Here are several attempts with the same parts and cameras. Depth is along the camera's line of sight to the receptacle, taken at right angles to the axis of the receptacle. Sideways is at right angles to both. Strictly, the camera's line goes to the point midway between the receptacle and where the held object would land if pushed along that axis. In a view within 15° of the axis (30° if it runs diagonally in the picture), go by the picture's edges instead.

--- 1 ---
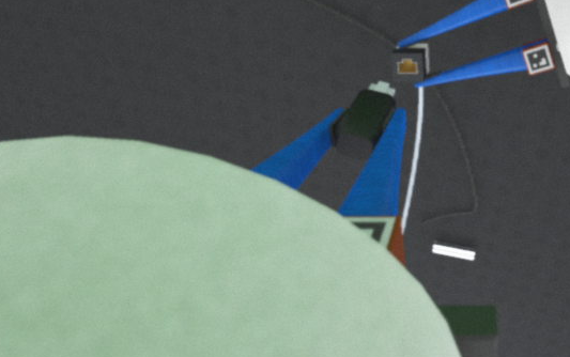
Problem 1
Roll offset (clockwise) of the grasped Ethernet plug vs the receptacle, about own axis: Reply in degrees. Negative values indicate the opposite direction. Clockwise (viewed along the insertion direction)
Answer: 17

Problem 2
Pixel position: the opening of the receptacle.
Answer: [407, 68]

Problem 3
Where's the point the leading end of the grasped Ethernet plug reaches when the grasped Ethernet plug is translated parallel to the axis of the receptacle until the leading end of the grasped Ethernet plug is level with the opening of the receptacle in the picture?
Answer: [405, 60]

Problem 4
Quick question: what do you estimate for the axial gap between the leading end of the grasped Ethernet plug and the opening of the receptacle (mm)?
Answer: 64 mm

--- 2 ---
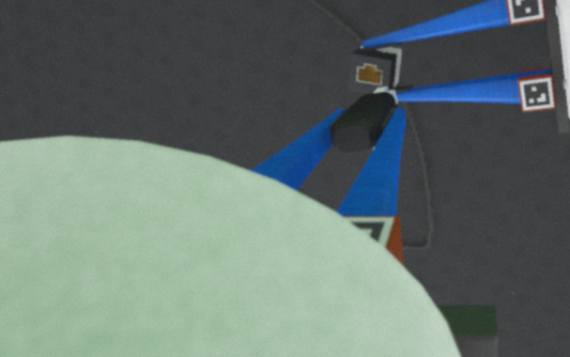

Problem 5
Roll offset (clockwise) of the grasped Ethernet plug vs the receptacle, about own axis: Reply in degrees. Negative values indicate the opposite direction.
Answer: -19

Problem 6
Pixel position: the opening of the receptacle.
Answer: [369, 75]

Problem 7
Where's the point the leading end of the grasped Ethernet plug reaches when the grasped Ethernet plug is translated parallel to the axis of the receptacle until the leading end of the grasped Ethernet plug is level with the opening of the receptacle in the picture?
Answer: [389, 91]

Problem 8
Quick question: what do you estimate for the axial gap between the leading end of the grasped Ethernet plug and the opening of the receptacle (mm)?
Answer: 10 mm

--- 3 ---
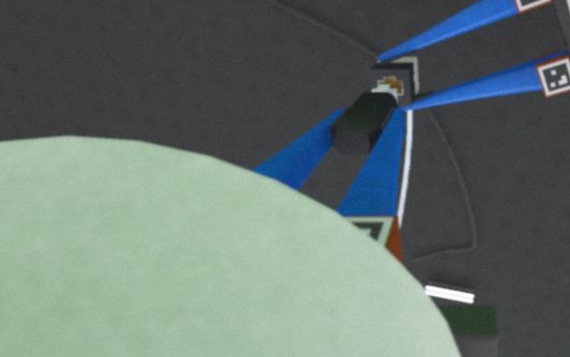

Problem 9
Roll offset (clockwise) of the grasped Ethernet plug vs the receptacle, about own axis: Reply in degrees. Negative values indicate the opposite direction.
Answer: 0

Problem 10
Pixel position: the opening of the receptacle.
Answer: [390, 87]

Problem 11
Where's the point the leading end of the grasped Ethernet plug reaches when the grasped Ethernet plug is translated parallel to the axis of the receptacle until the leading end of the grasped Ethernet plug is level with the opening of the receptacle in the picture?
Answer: [390, 87]

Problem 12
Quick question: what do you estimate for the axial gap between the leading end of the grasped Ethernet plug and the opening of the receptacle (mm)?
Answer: 12 mm

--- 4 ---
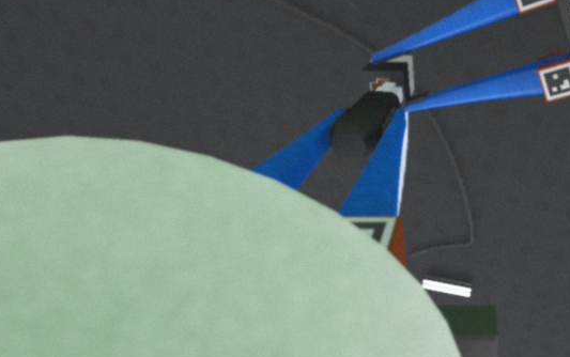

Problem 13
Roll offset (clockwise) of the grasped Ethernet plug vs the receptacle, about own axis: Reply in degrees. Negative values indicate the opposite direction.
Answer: 0

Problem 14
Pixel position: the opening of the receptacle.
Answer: [383, 90]

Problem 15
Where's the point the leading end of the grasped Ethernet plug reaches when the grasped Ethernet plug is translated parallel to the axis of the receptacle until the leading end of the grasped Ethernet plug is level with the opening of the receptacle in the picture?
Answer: [392, 90]

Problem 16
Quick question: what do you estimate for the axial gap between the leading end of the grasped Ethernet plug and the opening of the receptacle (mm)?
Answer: 3 mm

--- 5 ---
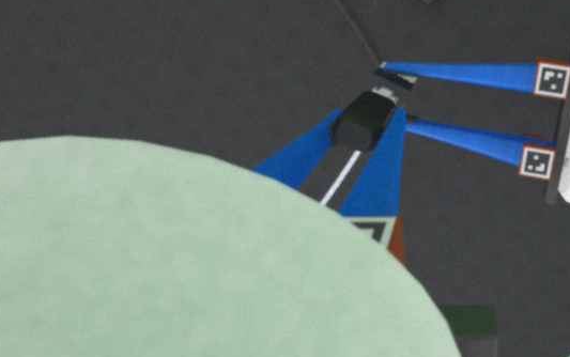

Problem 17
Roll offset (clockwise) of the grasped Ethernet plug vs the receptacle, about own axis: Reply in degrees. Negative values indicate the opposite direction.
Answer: -3

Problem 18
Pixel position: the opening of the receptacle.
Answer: [383, 99]

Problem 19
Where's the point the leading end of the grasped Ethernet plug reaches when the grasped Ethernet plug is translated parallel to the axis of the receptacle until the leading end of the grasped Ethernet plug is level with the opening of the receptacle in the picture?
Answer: [384, 96]

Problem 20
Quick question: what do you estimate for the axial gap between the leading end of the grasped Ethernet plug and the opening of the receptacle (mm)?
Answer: 6 mm

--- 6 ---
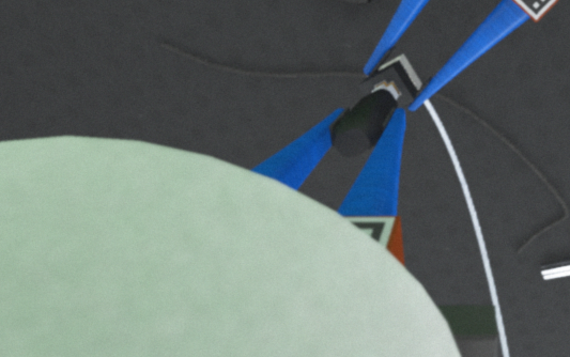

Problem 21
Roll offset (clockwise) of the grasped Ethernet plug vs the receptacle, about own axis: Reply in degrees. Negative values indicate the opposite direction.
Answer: 0

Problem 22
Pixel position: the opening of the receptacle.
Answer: [386, 93]

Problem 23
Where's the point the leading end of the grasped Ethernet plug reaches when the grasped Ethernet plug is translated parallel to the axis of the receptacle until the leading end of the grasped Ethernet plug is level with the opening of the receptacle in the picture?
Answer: [386, 93]

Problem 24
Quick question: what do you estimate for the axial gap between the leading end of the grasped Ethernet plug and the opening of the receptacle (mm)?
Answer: 2 mm

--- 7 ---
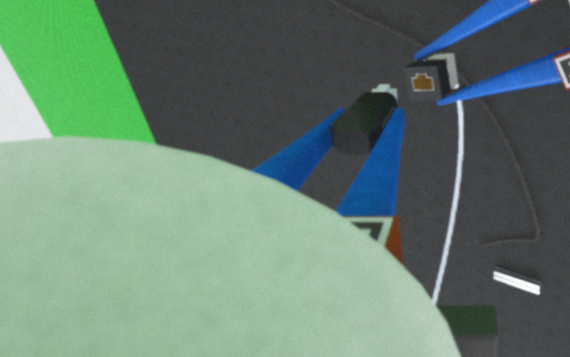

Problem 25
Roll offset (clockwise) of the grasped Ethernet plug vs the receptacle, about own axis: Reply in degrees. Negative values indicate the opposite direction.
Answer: 7

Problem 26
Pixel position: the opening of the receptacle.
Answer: [422, 83]

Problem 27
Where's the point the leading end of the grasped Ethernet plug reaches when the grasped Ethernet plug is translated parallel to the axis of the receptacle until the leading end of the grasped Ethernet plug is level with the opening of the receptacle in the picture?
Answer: [412, 76]

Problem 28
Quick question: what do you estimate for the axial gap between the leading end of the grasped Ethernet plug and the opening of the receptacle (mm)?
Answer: 31 mm

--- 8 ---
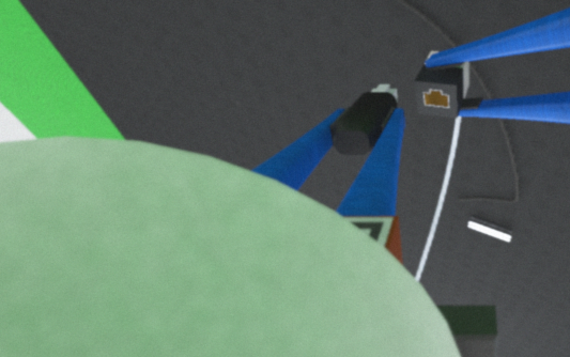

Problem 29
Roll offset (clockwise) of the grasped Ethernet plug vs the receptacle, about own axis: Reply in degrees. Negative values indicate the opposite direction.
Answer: -2

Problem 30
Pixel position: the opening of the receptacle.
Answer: [436, 100]

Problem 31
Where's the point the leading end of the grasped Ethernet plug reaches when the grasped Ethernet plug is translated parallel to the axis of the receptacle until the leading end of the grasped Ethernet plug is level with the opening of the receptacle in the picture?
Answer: [387, 92]

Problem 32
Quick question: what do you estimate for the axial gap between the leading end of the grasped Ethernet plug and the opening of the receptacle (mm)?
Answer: 2 mm
